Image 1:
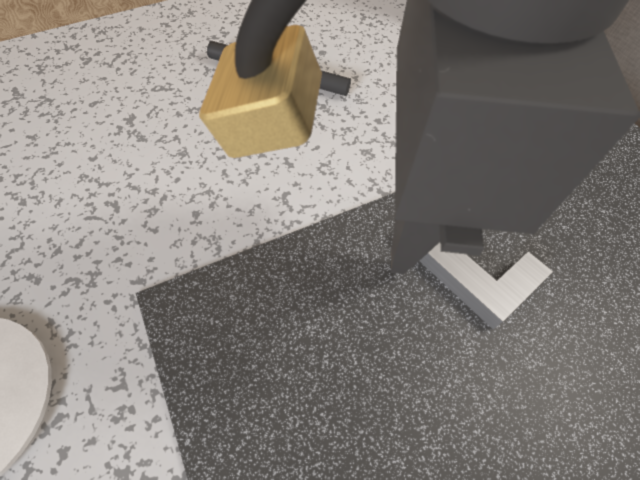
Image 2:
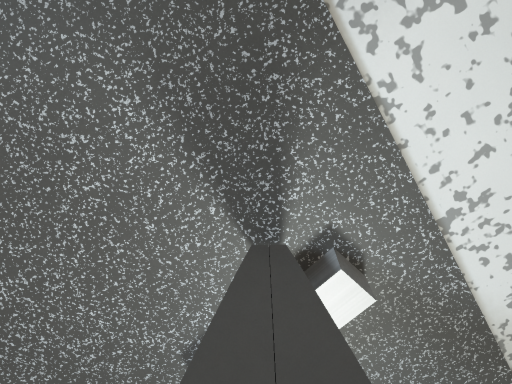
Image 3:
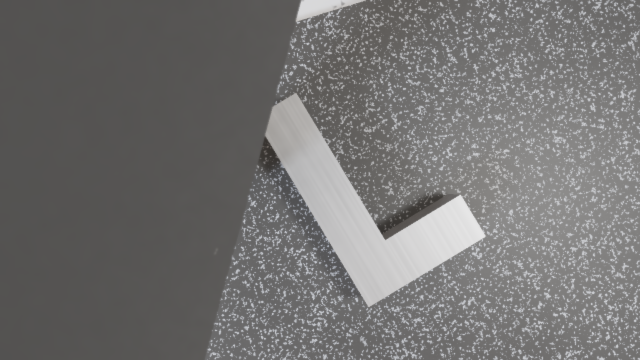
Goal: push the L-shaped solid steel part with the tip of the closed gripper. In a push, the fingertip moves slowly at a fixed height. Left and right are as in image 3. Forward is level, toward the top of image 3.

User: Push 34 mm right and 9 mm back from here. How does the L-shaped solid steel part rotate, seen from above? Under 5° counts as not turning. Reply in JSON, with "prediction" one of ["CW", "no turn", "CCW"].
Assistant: {"prediction": "CW"}
